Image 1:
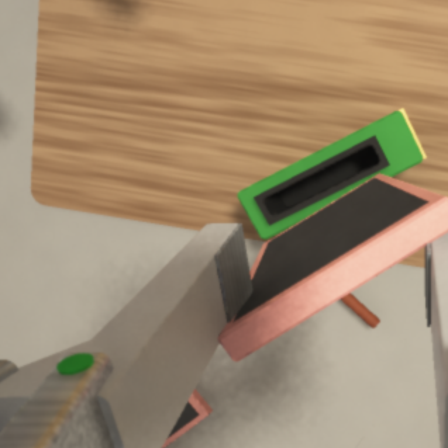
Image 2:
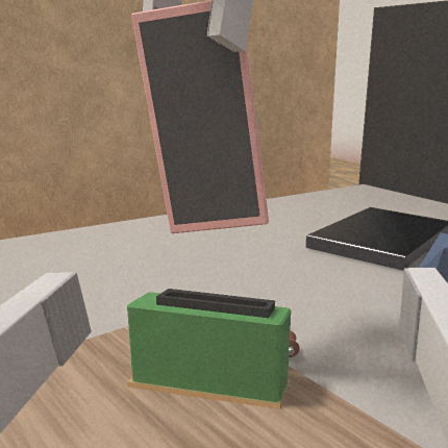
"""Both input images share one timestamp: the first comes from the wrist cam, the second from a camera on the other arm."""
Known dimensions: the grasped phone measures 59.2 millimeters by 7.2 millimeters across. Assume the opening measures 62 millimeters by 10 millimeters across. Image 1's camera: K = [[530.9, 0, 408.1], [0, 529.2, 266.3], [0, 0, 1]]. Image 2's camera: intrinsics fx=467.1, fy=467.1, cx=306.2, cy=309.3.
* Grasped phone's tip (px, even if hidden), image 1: [326, 215]
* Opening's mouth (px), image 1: [320, 181]
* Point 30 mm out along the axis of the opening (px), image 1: [309, 187]
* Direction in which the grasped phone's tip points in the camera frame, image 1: [-0.18, -0.21, 0.96]
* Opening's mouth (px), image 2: [216, 298]
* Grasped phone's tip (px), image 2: [219, 228]
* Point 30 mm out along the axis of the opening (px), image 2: [215, 248]
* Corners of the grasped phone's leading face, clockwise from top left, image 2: [172, 233], [175, 232], [268, 223], [266, 224]
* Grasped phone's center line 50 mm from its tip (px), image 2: [206, 140]
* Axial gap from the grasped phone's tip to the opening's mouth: 39 mm
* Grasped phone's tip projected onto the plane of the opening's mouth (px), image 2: [220, 291]
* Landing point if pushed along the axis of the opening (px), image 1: [338, 203]
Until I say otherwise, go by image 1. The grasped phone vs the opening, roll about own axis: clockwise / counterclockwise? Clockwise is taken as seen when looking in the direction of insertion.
Counterclockwise
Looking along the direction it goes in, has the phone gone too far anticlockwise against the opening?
Yes
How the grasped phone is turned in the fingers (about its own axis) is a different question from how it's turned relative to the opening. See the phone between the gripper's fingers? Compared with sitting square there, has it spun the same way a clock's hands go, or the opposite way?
It has spun the opposite way to a clock's hands, by 30°.
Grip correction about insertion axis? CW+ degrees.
+30°
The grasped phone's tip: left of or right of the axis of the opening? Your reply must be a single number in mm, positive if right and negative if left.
+8
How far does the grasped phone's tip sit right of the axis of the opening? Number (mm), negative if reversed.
+8
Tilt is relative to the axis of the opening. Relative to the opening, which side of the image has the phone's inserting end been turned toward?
Left
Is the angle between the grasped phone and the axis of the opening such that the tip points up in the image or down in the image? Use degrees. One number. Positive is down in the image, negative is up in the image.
+2
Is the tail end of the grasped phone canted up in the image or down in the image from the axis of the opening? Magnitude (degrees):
Up, 2 degrees
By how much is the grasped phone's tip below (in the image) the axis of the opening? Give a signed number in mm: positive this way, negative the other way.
+11
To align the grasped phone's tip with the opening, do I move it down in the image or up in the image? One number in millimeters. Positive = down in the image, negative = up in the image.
-11
